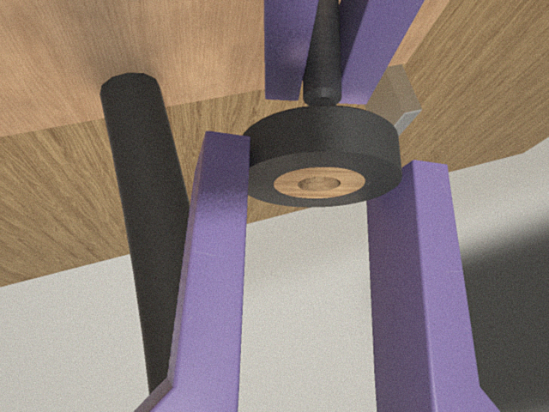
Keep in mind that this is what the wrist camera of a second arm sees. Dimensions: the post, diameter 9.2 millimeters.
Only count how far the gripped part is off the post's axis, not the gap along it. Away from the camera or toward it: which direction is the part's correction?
Toward the camera.

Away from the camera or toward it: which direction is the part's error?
Away from the camera.

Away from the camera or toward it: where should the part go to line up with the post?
Toward it

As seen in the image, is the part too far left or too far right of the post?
Too far left

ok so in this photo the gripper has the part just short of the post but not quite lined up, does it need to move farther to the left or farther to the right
farther to the right

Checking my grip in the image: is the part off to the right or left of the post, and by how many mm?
Left, 1 mm
